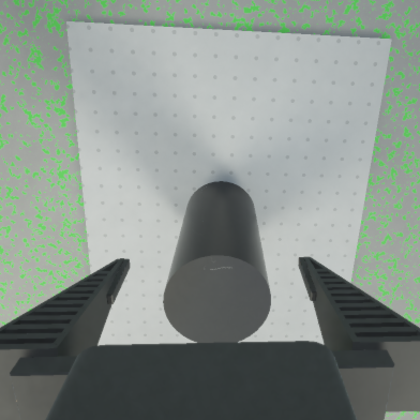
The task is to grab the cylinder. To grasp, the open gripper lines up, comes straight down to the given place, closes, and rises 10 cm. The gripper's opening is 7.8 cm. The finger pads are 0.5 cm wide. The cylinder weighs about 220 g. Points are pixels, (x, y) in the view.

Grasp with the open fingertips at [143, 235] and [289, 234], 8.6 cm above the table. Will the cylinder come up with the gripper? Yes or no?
No
